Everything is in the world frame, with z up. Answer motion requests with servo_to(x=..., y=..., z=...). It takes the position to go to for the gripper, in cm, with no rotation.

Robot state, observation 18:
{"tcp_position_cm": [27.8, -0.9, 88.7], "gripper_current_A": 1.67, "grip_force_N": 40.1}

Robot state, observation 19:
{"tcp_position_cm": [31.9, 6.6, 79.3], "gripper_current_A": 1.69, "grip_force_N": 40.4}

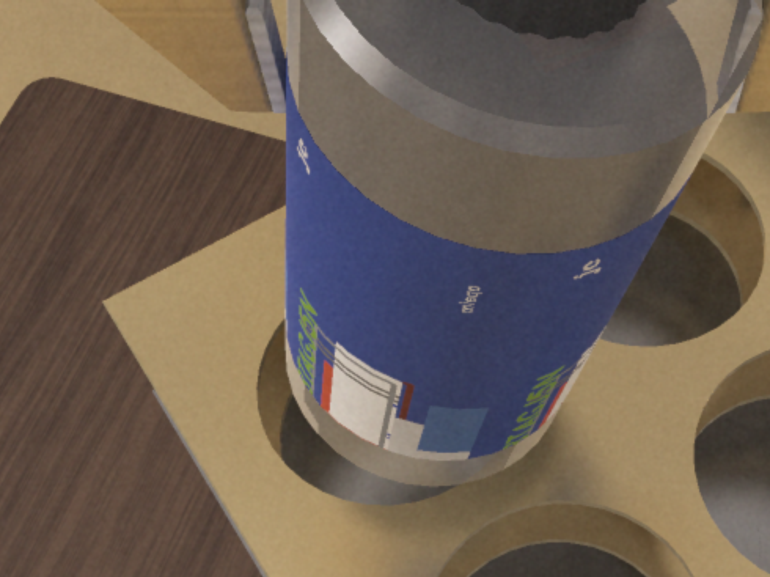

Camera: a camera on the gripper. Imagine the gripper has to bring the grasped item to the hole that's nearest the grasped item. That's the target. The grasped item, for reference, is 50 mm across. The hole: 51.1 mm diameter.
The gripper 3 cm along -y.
servo_to(x=31.9, y=3.6, z=79.3)

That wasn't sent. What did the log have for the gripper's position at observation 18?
[27.8, -0.9, 88.7]
